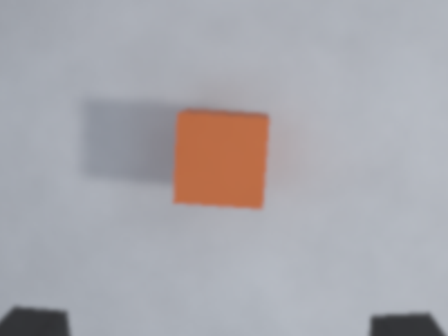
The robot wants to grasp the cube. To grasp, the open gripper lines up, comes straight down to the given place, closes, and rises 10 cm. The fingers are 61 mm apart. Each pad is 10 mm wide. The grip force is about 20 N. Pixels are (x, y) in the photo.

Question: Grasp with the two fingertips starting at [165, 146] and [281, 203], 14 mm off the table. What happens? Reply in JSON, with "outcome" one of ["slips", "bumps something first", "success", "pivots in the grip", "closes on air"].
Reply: {"outcome": "success"}
